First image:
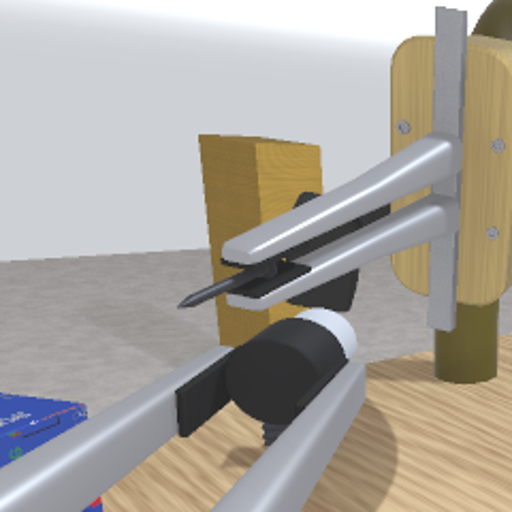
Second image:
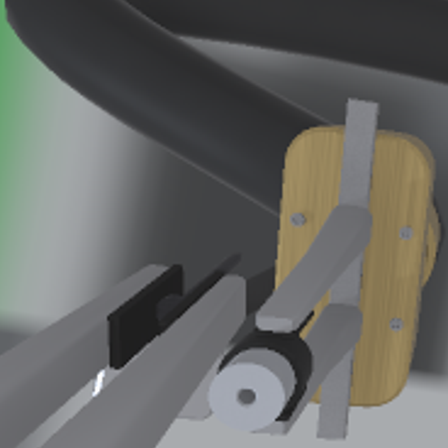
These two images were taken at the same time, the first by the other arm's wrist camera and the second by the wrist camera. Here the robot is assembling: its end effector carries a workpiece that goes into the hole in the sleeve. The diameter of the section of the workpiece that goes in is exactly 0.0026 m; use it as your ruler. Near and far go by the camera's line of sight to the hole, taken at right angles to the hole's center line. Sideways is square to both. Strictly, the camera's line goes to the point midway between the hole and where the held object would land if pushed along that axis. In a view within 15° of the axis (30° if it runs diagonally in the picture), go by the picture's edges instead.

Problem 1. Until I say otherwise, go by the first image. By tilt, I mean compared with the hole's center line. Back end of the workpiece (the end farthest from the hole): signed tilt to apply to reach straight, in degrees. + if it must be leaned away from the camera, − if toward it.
11°

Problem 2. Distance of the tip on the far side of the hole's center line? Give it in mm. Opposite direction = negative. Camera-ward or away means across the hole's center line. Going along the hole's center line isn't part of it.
20.1

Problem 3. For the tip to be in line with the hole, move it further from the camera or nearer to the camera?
nearer

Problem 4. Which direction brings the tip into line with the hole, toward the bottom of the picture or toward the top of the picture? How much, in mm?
down, 21.4 mm

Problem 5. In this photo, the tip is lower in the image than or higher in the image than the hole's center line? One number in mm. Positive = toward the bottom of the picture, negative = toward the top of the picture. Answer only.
-21.4
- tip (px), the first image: (177, 307)
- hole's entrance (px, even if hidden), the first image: (322, 340)
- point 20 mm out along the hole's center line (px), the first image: (353, 312)
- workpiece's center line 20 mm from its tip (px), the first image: (241, 278)
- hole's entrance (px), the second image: (246, 397)
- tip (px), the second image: (241, 253)
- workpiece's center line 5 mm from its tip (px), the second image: (231, 262)
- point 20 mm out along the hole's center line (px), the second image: (218, 434)
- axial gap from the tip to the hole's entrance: 1.2 mm
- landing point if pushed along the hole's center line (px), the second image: (242, 252)
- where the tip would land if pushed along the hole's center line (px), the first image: (174, 309)
